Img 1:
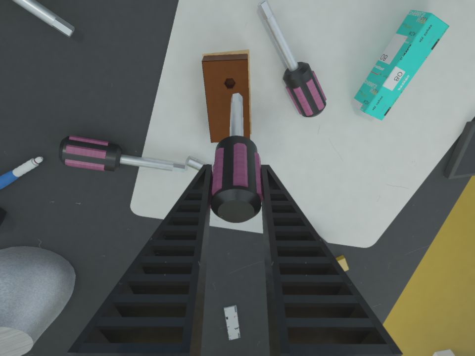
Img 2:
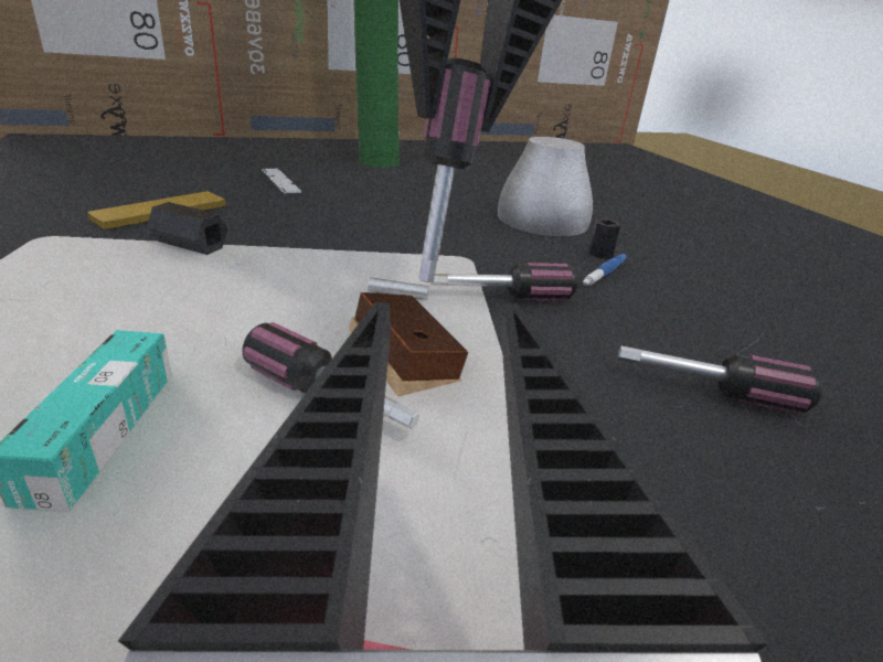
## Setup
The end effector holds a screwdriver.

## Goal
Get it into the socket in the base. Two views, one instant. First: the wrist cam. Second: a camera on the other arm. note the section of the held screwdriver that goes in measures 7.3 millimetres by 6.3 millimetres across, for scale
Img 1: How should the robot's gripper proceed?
Swing the screwdriver's back end 2 degrees left and 10 degrees to the near side, pivoting on its tip. Roll it 9 degrees clockwise, as seen from its back end. Shift the screwdriver 5 mm left and 1 mm to the far side. Then slide it straight in.
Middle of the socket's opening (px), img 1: x=229, y=83
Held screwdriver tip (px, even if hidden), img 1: x=236, y=97
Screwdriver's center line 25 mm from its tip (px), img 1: x=236, y=120
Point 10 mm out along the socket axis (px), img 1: x=229, y=88
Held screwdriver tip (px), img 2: x=425, y=280
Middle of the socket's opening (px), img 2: x=421, y=334
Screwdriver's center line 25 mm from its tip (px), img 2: x=435, y=224
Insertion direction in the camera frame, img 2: [-0.28, 0.88, 0.39]
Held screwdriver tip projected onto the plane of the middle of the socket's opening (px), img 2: x=410, y=334
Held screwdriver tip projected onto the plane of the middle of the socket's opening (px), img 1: x=237, y=83
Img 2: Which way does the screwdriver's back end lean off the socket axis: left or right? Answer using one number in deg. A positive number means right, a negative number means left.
-6
